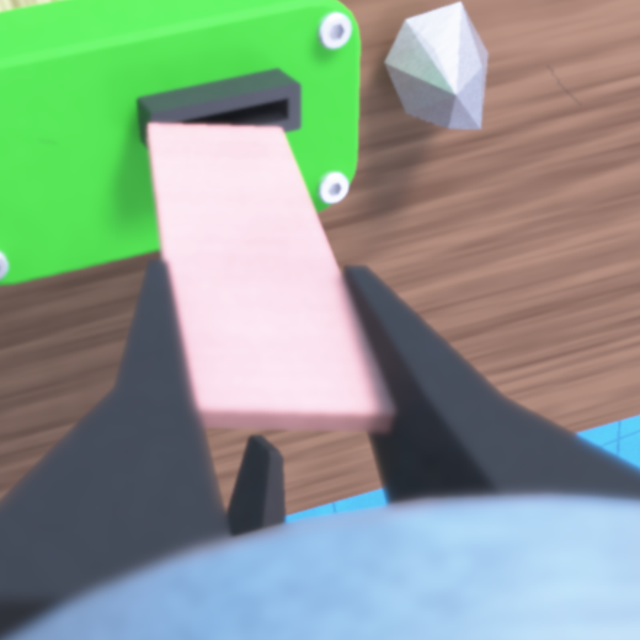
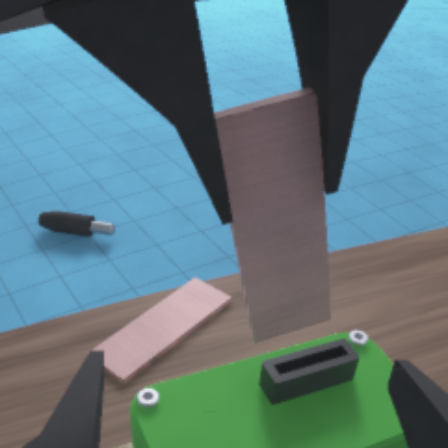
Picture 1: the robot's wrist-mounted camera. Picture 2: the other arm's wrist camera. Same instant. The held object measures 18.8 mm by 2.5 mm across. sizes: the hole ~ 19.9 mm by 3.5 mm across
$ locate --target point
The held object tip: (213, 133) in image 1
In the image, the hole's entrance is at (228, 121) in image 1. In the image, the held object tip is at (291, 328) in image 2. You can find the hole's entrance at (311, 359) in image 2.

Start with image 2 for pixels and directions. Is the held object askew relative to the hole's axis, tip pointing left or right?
right
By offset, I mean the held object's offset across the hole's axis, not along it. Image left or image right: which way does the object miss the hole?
Image left
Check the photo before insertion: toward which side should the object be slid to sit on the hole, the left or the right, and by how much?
The right, 6.2 mm
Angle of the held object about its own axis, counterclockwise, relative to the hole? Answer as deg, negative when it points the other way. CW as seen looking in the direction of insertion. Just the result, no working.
-8.8
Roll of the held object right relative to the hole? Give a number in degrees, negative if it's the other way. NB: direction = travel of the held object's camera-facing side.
-8.8
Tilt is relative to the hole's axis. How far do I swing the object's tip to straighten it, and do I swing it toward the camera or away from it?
10.6°, toward the camera
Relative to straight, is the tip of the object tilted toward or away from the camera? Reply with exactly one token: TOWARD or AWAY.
AWAY
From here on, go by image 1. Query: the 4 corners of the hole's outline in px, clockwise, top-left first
(165, 124), (288, 97), (288, 119), (167, 145)
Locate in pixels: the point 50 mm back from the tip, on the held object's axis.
(269, 351)
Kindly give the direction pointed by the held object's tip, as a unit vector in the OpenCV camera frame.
[0.00, -0.56, 0.83]
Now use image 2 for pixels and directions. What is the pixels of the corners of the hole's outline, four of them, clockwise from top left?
(273, 365), (342, 345), (349, 354), (279, 375)
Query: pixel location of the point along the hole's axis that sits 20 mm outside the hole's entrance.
(324, 296)
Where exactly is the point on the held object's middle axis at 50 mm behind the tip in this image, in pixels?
(268, 150)
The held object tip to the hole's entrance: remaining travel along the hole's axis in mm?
9.6 mm
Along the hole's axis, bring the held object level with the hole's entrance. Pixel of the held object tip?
(286, 357)
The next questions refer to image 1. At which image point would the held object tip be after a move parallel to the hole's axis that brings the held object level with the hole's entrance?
(191, 111)
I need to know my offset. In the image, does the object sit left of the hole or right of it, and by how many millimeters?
Left of it, 6.0 mm
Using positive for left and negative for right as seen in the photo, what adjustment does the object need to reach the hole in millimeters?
-6.0 mm
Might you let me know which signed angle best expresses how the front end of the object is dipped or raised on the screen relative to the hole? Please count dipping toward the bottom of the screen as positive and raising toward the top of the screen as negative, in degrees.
-4.6°
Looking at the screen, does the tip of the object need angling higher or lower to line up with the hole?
Lower
